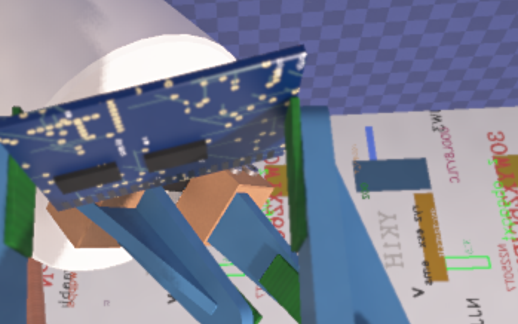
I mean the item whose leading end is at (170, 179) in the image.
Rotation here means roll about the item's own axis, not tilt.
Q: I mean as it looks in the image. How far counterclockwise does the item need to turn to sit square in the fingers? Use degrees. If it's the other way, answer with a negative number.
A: -13.2
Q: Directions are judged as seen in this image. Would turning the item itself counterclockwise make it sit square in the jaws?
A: No
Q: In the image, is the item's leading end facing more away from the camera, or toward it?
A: Away
